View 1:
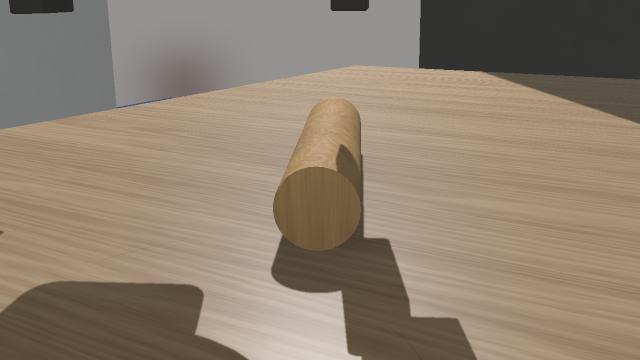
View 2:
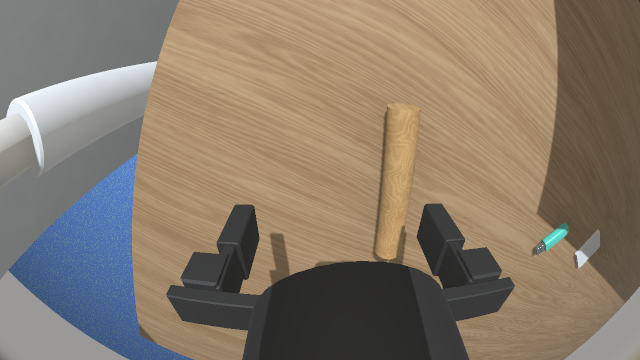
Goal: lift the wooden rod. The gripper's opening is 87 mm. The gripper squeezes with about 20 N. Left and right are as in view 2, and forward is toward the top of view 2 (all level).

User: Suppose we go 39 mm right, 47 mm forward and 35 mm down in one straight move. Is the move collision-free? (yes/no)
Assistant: yes
